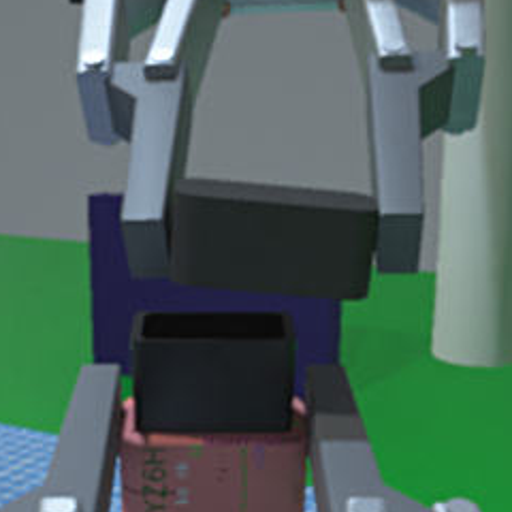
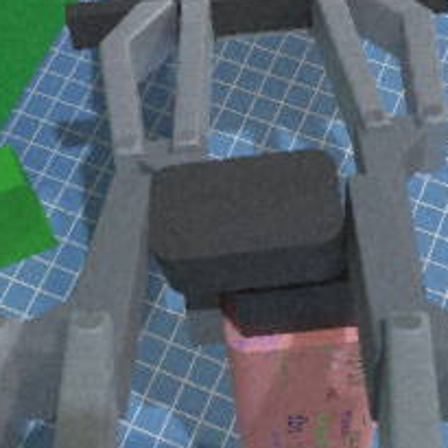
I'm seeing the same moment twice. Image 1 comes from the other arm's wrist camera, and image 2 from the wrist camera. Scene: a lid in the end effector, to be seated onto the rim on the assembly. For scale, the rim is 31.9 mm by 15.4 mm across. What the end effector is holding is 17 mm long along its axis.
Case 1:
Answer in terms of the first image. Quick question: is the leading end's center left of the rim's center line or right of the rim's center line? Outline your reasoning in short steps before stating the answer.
Leading end at (267, 280), rim at (213, 325)
Gap along the axis ≈ 9.2 mm
Pushed straight on, it lands at (266, 324)
Its miss has a component of 53.3 px right
Scale that way ≈ 5.08 px/mm
Offset = 53.3 / 5.08 = 10.5 mm
=> Right
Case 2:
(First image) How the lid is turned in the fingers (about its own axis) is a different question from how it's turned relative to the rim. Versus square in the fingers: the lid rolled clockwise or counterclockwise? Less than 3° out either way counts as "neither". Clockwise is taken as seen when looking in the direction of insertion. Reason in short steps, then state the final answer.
Across its leading end, its midline runs from (170, 271) to (364, 288)
Square in the fingers, that would run from (171, 269) to (365, 290)
So it's rolled about 4° counterclockwise
=> Counterclockwise
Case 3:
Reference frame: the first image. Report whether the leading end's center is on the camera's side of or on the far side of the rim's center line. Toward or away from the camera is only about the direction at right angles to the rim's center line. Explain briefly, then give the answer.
The first image: leading end at (267, 280), rim at (213, 325)
The second image: leading end at (253, 241), rim at (303, 256)
Let g be the gap along the axis, d the offset away from the first image's camera, and s the offset to the right in the first image
s ≈ 10.5 mm
In the first image it looks 8.8 mm out along the axis: 0.93 g + 0.38 d - 0.01 s = 8.8
In the second image it looks 3.2 mm out along the axis: 0.53 g - 0.85 d - 0.08 s = 3.2
Solving: g = 9.2 mm, d = 1.0 mm
=> Far side
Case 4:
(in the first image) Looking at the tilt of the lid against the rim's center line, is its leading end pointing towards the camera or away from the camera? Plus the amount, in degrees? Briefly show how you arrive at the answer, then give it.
If it were straight, the lid would be seen about 71° from end-on
It's seen about 76° from end-on
Its back end leans 76 - 71 = 5° away from the camera, so its leading end points towards the camera
=> Towards, 5°
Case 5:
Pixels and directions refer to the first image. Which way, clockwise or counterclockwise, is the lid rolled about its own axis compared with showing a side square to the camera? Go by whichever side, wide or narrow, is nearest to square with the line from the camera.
Counterclockwise
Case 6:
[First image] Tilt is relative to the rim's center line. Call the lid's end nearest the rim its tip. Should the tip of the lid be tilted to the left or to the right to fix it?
The tip should be tilted to the right.
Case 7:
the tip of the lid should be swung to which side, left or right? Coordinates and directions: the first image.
right
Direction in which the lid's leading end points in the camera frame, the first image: [-0.09, 0.93, 0.35]
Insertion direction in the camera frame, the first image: [0.00, 0.90, 0.43]
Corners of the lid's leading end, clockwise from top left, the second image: (163, 207), (338, 186), (349, 277), (166, 298)
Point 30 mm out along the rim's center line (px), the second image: (303, 174)
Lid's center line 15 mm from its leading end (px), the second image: (244, 207)
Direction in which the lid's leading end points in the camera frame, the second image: [0.12, 0.48, 0.87]
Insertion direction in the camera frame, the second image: [0.04, 0.57, 0.82]
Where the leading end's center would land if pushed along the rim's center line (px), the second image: (255, 264)
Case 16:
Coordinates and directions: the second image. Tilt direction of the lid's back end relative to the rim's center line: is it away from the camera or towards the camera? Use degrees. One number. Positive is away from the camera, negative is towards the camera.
-6
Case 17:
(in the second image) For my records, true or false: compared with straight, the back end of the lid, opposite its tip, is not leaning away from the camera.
True
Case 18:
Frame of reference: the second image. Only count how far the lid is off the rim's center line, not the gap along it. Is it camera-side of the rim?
Yes.
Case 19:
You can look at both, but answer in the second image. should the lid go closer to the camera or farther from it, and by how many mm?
farther from the camera, 1.4 mm
